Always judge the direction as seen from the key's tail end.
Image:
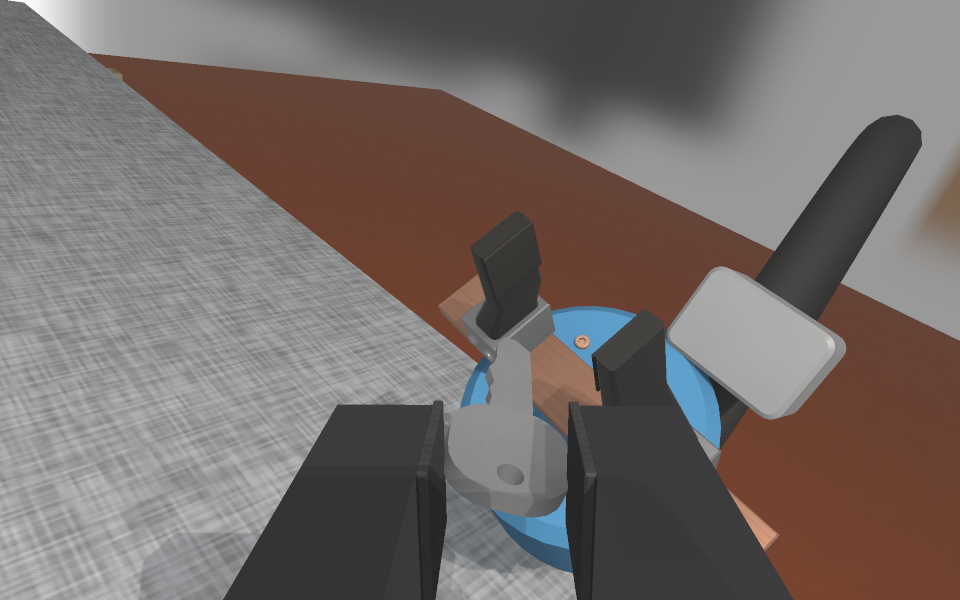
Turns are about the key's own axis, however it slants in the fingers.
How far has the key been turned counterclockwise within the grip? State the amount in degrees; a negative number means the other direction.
-17
